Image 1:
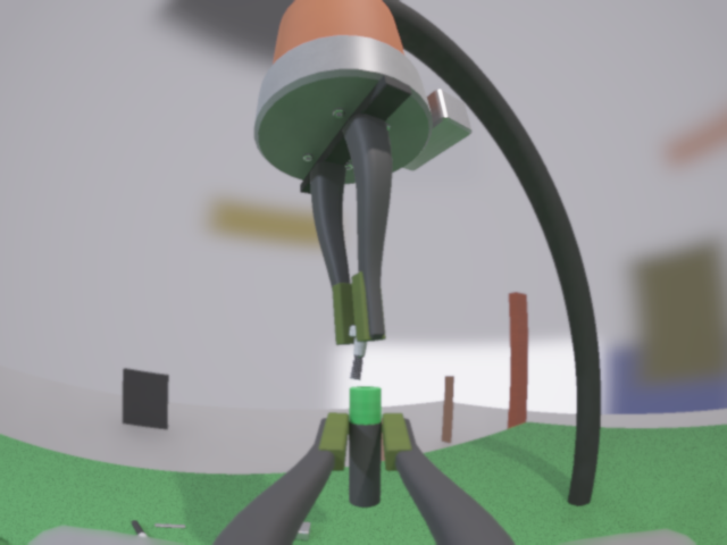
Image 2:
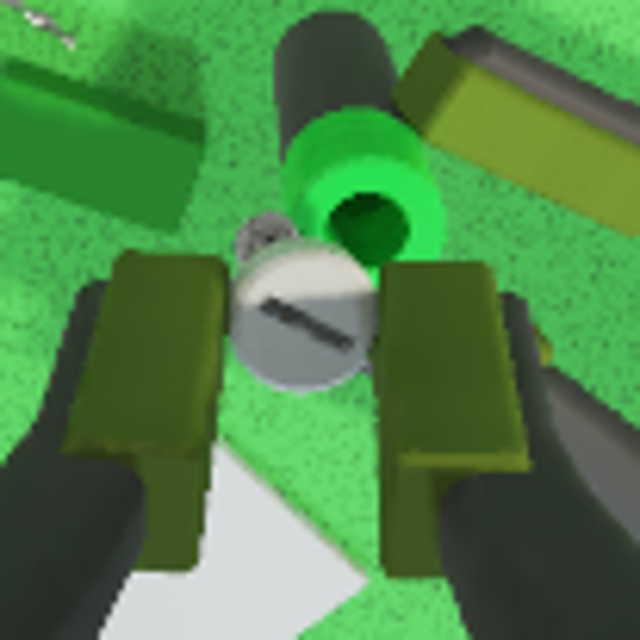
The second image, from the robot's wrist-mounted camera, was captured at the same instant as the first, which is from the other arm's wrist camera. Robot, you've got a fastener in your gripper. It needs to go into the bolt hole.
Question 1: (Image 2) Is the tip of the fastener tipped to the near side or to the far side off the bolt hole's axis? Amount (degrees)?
Far side, 6 degrees
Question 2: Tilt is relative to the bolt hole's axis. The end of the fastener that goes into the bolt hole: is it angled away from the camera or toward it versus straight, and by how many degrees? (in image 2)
Away from the camera, 6°
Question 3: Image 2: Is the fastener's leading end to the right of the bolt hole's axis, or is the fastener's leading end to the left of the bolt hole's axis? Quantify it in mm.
Left, 7.2 mm
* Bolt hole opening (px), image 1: [365, 387]
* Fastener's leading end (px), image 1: [355, 379]
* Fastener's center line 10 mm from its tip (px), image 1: [359, 353]
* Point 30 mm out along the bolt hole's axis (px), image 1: [365, 303]
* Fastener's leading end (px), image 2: [267, 243]
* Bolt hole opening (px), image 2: [366, 231]
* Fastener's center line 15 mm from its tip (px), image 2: [296, 303]
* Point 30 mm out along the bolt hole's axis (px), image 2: [406, 416]
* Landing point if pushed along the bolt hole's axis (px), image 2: [267, 232]
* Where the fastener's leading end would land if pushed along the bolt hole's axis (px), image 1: [355, 385]
